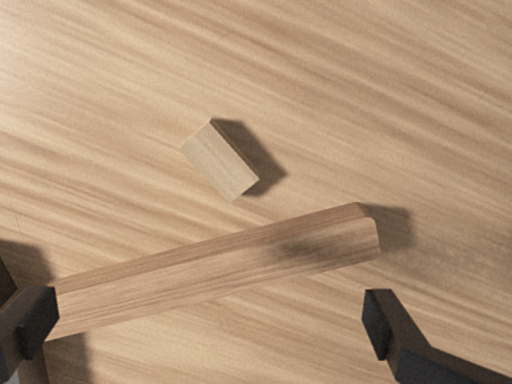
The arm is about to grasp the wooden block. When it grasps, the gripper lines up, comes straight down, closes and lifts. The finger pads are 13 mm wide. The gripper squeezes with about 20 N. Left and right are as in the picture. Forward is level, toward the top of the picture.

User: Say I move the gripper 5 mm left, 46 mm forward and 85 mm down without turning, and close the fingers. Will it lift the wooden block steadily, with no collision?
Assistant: No.

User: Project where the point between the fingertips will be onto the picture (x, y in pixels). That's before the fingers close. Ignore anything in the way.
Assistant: (211, 129)
